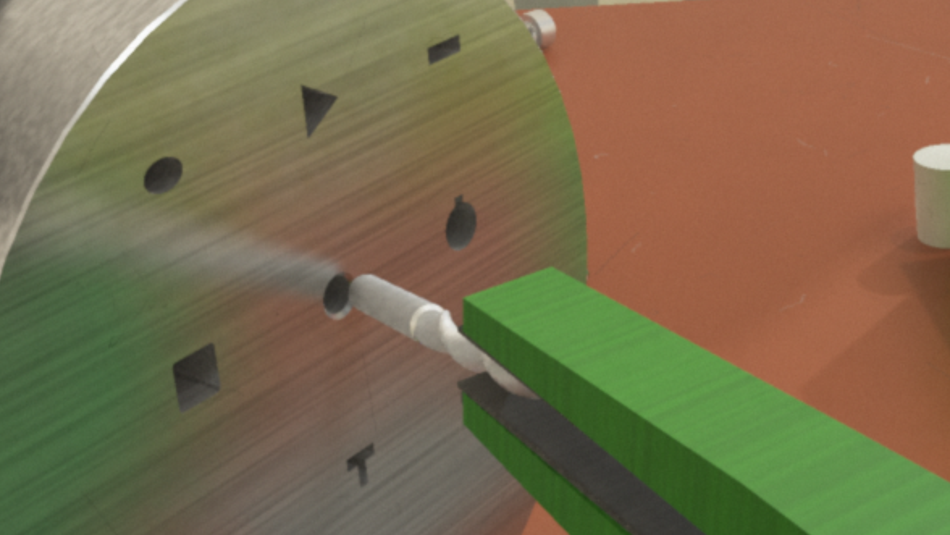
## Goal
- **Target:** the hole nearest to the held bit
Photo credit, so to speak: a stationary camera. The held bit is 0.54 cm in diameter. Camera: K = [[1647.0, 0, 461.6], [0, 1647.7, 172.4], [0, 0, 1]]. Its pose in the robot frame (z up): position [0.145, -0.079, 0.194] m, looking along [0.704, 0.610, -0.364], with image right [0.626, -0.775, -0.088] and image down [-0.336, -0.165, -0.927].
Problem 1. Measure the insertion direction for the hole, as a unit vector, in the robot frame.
[0.00, 1.00, 0.00]
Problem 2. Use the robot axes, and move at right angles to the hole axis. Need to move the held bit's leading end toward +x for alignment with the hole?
no
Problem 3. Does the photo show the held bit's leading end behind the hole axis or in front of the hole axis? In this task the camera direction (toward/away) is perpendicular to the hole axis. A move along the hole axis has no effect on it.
behind
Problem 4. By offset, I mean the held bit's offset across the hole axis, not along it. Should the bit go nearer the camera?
Yes
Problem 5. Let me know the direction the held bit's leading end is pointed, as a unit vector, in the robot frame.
[0.45, 0.86, -0.22]
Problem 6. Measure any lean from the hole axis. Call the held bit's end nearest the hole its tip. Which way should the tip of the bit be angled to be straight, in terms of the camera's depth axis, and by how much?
Toward the camera, 30°
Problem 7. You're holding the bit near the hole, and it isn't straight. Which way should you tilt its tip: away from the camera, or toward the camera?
toward
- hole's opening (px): (340, 295)
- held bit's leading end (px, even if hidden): (364, 292)
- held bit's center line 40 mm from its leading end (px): (465, 343)
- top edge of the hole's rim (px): (345, 276)
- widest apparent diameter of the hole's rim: 40 px
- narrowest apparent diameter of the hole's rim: 26 px
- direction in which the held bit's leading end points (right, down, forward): [-0.37, -0.09, 0.93]
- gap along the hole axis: 3 mm
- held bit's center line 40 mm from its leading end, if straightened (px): (589, 355)
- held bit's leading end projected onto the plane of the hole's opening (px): (350, 288)
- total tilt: 30°
